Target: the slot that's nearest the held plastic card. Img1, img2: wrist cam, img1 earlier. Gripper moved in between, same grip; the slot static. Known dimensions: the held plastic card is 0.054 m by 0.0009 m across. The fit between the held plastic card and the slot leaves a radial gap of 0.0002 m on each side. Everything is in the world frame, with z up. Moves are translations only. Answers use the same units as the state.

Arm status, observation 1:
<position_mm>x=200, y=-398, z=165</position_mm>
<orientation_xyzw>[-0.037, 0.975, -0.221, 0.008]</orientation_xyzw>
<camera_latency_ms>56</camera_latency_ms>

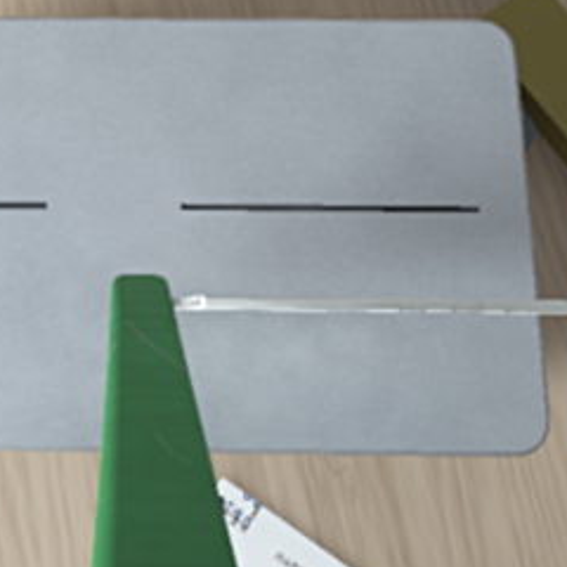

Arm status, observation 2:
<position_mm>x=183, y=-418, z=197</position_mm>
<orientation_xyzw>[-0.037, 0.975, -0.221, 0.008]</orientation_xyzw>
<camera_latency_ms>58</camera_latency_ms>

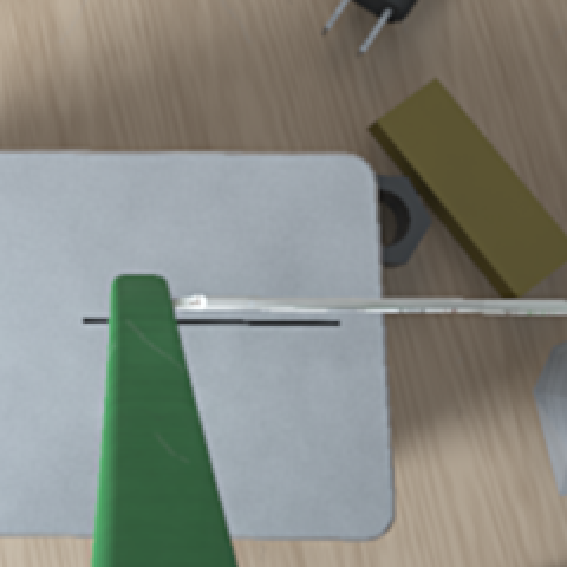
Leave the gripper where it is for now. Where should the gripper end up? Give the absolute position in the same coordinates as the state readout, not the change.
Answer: x=183, y=-418, z=197
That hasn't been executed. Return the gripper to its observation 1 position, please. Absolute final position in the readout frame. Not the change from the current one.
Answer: x=200, y=-398, z=165
